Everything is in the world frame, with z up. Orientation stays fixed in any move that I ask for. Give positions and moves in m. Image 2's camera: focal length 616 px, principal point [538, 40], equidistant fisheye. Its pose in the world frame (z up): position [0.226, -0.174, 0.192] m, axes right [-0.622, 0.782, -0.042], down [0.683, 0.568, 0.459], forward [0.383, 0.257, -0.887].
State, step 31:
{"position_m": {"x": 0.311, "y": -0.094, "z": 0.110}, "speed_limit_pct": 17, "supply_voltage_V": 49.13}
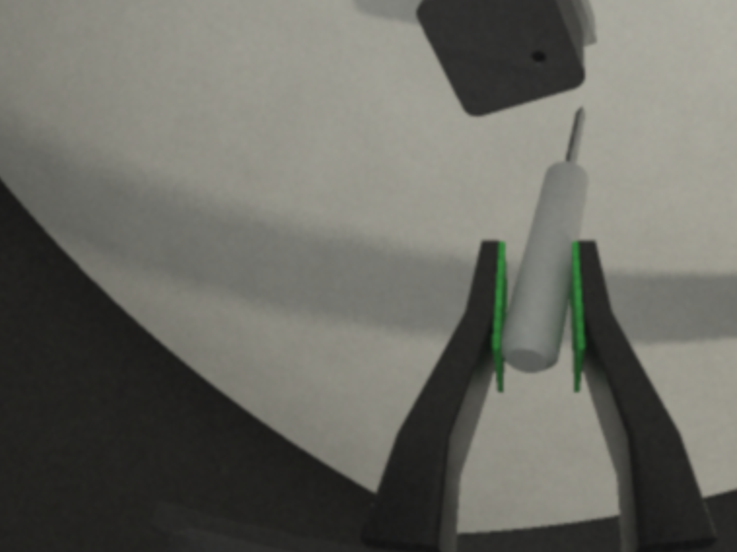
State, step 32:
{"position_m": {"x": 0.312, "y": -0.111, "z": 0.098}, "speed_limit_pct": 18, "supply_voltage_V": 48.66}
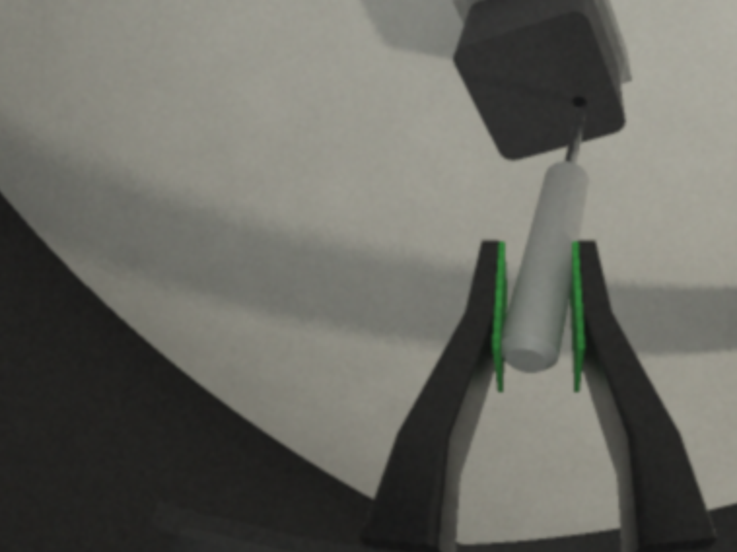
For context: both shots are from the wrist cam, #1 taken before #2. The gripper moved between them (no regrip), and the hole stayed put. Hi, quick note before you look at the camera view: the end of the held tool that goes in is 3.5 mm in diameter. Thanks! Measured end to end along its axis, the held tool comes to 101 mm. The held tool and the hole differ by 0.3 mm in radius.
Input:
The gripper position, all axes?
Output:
{"x": 0.312, "y": -0.111, "z": 0.098}

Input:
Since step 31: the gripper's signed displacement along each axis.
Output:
{"x": 0.001, "y": -0.017, "z": -0.012}
